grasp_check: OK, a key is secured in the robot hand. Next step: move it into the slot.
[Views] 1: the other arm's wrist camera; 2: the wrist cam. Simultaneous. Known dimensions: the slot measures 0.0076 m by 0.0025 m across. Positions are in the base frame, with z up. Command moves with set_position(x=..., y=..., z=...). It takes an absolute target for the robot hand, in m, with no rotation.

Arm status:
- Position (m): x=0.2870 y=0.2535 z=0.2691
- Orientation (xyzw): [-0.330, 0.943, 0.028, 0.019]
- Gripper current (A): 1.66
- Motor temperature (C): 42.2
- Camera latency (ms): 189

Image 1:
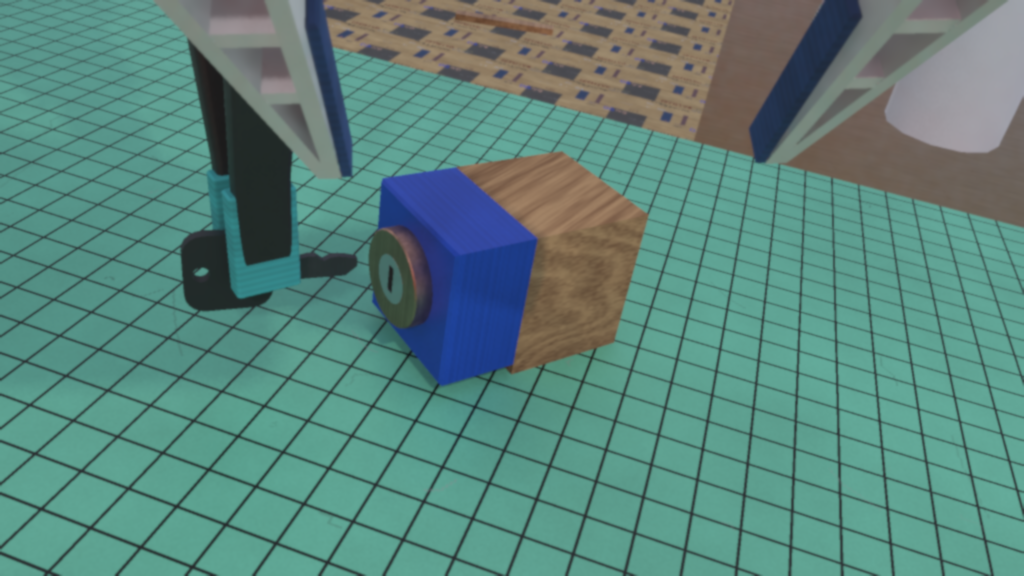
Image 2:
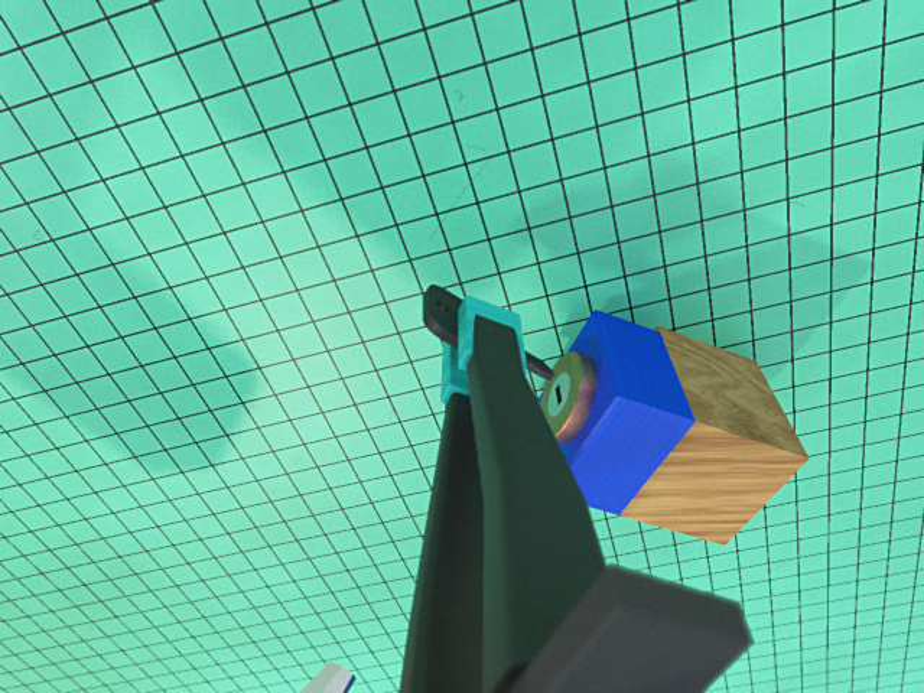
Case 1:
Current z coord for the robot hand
0.2691 m
